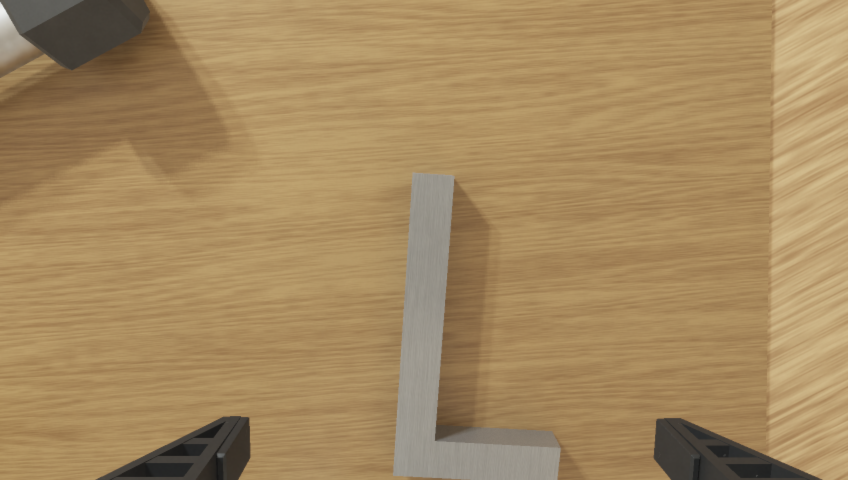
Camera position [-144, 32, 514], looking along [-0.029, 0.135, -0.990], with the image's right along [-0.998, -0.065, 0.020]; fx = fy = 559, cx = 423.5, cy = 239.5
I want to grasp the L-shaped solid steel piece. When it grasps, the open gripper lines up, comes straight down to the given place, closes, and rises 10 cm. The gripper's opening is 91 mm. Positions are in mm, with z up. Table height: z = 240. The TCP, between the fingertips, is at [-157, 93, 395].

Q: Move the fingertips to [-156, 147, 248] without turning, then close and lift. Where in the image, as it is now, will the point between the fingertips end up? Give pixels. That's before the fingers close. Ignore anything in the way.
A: [421, 396]

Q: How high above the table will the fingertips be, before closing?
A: 8 mm

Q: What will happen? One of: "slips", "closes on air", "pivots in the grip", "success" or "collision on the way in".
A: success

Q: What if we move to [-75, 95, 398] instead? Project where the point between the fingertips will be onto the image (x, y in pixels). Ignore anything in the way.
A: [74, 431]

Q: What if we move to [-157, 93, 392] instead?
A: [452, 430]
